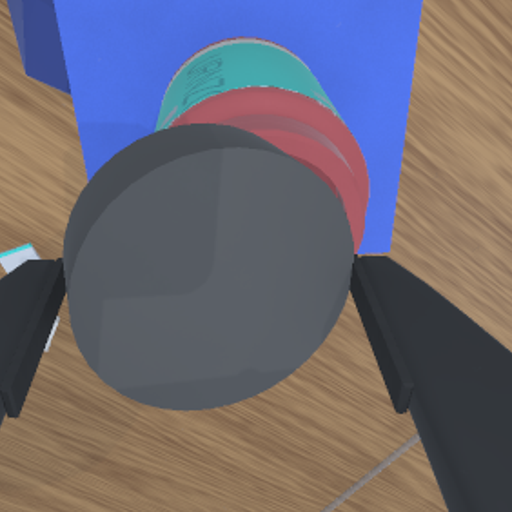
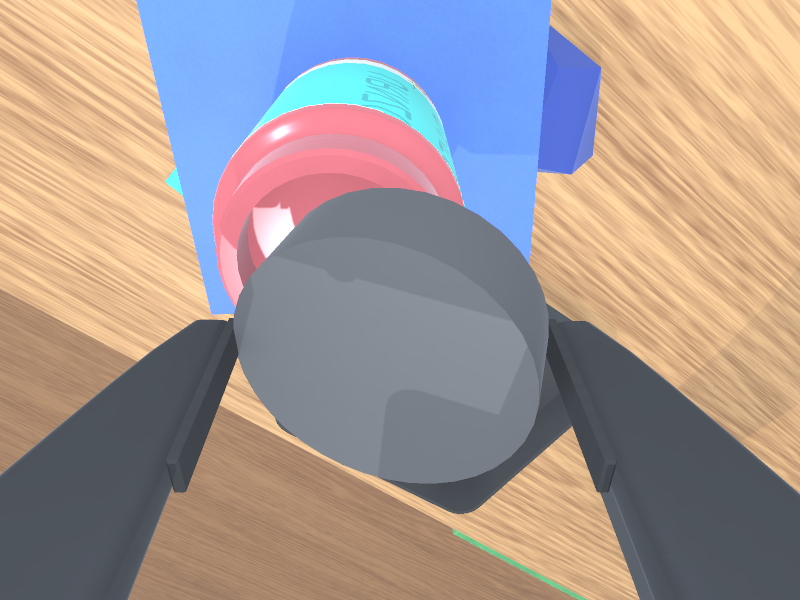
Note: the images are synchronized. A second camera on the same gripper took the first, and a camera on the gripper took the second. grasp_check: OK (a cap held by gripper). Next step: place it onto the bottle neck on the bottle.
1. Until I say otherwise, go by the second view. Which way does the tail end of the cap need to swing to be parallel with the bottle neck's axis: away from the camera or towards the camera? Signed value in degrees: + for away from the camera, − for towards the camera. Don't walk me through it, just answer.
-7

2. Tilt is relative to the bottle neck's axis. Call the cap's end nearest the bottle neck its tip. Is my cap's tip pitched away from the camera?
No.

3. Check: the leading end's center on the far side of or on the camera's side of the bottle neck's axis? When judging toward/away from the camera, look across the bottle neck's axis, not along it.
far side

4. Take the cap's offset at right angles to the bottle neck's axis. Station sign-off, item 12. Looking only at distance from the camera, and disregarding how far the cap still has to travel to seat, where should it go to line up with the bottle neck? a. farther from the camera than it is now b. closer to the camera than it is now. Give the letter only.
b

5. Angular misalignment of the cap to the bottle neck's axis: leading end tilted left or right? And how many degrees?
right, 16 degrees

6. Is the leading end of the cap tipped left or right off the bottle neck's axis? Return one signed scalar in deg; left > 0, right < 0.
-16
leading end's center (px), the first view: (195, 250)
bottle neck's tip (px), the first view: (259, 232)
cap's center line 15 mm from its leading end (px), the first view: (220, 290)
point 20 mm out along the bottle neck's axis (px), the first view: (268, 288)
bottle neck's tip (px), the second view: (335, 267)
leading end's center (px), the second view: (405, 316)
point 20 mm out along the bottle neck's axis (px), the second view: (324, 325)
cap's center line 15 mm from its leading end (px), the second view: (379, 373)
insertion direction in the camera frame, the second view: [-0.01, -0.51, 0.86]
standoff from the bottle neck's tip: 12.1 mm
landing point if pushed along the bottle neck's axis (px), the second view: (404, 282)
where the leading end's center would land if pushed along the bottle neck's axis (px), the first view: (197, 219)

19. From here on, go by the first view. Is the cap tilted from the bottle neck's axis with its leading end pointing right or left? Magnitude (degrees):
left, 17 degrees

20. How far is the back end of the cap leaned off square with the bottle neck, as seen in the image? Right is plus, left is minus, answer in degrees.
17°
